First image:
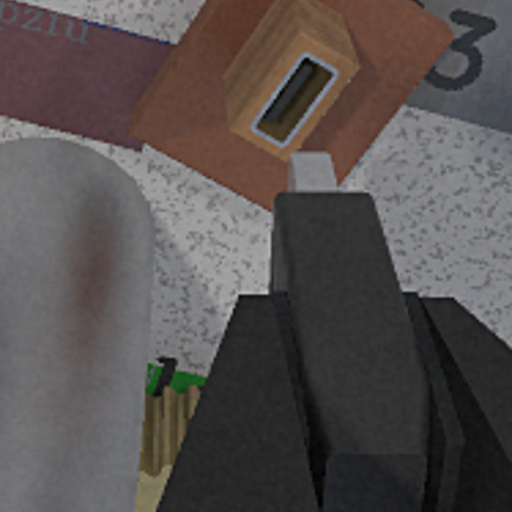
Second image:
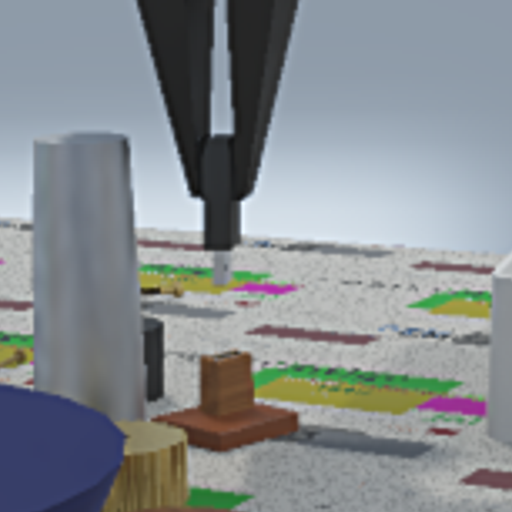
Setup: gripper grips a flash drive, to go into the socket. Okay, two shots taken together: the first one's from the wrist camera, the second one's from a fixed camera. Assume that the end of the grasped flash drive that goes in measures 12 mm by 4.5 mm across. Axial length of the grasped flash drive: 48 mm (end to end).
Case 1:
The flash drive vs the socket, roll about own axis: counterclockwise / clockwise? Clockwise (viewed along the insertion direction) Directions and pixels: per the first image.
Counterclockwise

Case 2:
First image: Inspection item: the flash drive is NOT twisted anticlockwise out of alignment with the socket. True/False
False

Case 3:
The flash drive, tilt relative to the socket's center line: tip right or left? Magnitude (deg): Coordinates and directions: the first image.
0°

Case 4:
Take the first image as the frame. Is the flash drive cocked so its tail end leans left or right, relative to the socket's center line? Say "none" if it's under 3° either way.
none

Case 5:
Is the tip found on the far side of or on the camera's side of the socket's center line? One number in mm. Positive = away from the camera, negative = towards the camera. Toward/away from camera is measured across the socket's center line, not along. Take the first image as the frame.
0.3

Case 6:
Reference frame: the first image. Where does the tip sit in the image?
(306, 198)

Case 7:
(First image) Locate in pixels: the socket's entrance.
(293, 100)

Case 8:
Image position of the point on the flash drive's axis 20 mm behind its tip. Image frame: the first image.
(327, 300)

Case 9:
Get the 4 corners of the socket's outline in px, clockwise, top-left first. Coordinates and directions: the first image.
(305, 56), (334, 73), (282, 143), (254, 127)

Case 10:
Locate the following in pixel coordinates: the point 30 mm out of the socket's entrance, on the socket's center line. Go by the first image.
(319, 216)

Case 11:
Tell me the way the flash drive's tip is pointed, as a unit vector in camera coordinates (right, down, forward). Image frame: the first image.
[0.01, -0.45, 0.89]

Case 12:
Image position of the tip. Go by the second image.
(222, 282)

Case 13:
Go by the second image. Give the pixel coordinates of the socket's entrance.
(226, 355)

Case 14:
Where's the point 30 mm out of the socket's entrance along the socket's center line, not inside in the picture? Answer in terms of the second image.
(225, 267)

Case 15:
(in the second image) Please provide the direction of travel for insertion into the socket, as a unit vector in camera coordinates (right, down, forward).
[0.02, 0.92, 0.38]

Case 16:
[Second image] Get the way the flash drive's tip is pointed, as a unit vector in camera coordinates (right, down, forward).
[0.02, 0.92, 0.38]

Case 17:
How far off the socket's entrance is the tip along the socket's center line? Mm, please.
25.2 mm

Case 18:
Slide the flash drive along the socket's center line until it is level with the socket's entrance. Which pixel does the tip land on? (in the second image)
(223, 355)

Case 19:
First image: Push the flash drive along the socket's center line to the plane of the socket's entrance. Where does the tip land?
(287, 104)
